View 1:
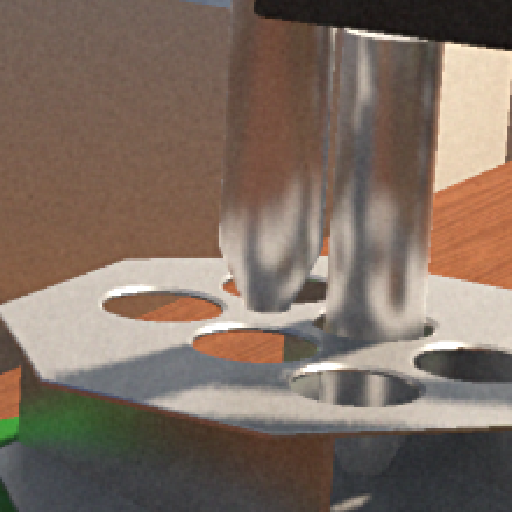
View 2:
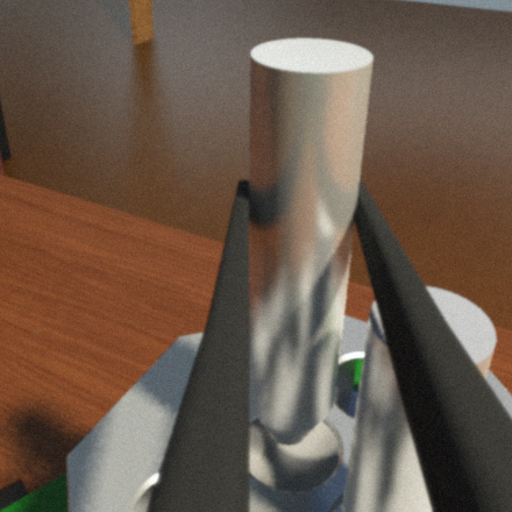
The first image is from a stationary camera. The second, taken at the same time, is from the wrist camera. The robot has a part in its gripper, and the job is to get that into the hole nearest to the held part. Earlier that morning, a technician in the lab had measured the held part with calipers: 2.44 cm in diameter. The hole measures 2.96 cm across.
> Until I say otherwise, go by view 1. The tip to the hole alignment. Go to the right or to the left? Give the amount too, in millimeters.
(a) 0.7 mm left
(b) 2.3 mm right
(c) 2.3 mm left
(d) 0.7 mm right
c
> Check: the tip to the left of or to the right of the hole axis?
Right
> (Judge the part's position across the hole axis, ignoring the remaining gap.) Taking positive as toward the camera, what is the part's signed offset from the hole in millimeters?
+1.2 mm
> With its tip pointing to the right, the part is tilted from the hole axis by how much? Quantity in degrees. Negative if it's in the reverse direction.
+0.4
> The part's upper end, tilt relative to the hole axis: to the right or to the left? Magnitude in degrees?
0.4° left
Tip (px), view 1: (267, 306)
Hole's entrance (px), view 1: (255, 342)
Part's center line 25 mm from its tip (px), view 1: (272, 202)
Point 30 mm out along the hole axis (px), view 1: (262, 218)
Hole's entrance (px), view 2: (289, 444)
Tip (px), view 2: (287, 429)
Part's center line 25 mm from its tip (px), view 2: (291, 365)
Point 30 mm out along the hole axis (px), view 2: (294, 370)
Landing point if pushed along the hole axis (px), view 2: (286, 451)
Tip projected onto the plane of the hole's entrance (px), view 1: (264, 344)
